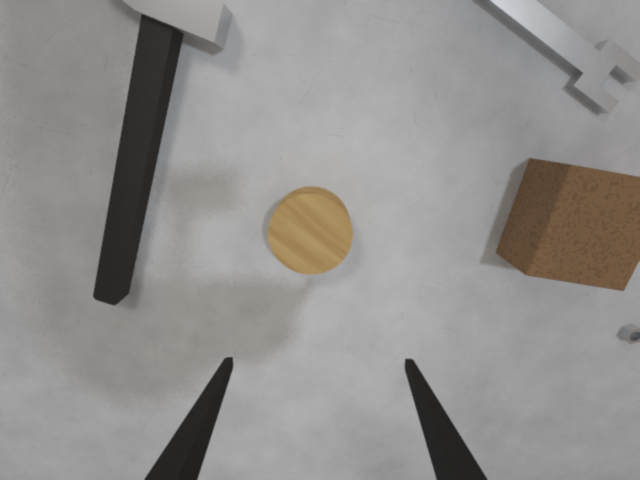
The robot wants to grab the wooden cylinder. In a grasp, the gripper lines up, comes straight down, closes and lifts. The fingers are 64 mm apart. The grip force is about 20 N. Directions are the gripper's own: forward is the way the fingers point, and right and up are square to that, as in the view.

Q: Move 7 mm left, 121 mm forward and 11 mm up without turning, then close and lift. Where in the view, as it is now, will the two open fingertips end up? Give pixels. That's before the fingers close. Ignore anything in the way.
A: (264, 234) and (356, 234)

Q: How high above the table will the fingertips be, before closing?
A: 7 mm

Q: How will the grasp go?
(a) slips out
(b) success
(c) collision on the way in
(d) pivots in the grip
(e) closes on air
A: b

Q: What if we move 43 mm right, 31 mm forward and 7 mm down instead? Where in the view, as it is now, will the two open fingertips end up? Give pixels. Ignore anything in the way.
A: (342, 329) and (480, 330)

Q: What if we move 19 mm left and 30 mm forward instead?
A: (208, 318) and (348, 319)
